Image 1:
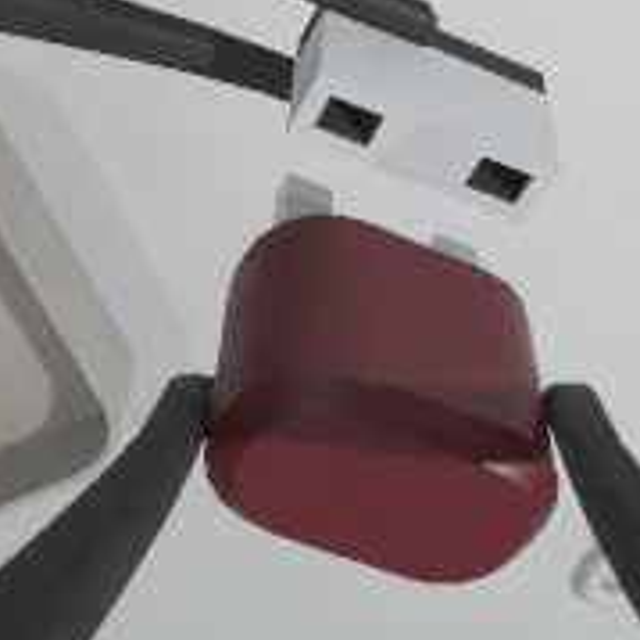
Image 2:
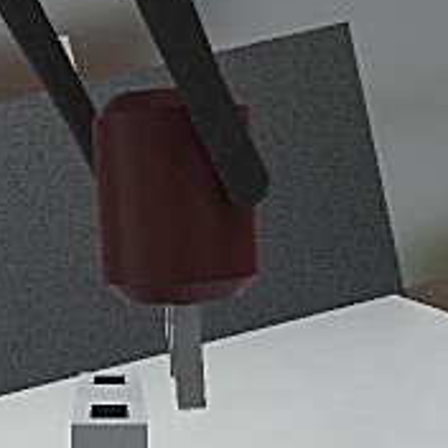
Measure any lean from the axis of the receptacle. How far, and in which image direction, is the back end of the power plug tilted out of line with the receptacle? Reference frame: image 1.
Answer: 2° to the right

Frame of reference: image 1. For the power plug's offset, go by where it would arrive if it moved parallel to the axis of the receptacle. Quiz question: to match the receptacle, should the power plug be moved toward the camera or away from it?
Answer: Toward it

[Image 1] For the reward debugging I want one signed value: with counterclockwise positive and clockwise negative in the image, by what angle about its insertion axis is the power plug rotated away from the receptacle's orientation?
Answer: -2°

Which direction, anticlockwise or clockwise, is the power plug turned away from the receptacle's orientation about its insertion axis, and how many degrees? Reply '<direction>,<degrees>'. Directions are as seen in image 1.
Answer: clockwise,2

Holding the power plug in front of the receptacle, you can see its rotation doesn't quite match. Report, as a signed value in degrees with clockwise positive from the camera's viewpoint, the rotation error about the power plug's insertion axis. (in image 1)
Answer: +2 degrees

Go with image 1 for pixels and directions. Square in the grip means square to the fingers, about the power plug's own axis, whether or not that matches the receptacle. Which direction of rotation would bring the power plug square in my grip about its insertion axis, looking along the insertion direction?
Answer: Counterclockwise

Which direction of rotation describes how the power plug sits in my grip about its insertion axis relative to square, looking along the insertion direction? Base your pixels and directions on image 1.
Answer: Clockwise

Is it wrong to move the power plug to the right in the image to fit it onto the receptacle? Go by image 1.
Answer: No

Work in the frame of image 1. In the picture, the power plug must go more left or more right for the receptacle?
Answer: More right

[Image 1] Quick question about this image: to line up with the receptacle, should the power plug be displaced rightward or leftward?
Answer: It should be displaced rightward.

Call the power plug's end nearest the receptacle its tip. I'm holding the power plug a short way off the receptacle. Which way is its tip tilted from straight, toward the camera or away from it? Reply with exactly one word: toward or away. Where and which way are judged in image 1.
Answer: away

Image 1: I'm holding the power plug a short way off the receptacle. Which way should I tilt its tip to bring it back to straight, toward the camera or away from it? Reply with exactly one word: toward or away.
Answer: toward
